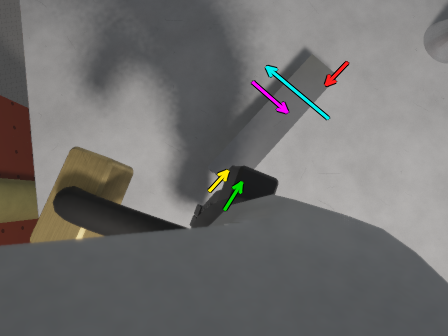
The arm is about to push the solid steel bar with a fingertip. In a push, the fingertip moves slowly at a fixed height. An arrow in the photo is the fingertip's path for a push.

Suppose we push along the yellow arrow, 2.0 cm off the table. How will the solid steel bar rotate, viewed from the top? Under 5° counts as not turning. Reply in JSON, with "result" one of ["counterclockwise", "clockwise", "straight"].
{"result": "straight"}
